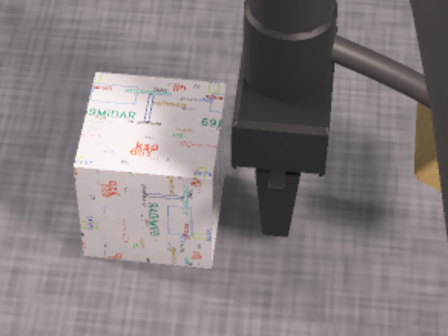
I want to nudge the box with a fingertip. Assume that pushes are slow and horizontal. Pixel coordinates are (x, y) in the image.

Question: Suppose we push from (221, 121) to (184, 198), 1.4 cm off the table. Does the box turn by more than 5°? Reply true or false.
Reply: true
